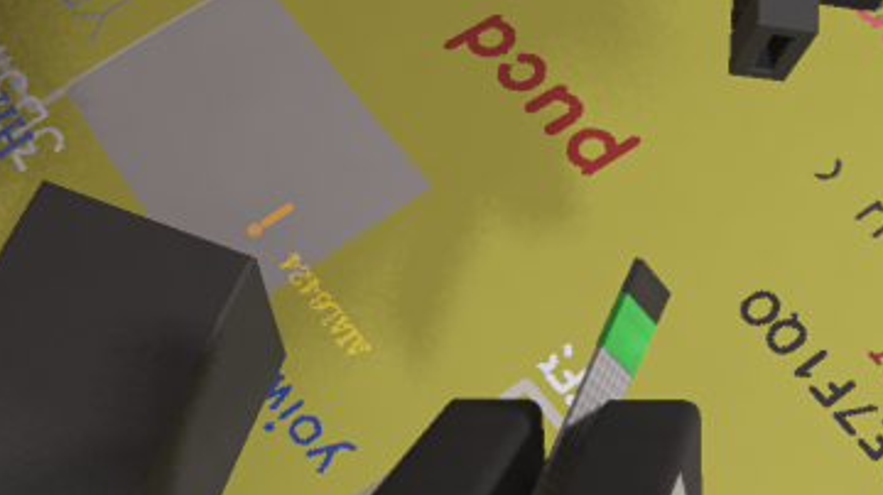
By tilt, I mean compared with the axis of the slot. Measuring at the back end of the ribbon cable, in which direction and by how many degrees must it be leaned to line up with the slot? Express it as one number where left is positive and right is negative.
-21°

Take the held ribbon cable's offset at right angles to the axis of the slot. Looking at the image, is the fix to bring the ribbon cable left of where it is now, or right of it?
The fix is to bring it right.

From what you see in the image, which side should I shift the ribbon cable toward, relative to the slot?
The right

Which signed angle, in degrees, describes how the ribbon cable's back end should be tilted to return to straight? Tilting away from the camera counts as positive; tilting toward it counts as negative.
+4°

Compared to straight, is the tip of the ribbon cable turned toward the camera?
No

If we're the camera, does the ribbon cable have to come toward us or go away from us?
toward us

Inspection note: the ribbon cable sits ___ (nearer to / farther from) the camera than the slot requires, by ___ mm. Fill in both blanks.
Farther from, 6 mm

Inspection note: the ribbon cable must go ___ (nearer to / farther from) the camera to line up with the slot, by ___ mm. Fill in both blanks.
Nearer to, 6 mm
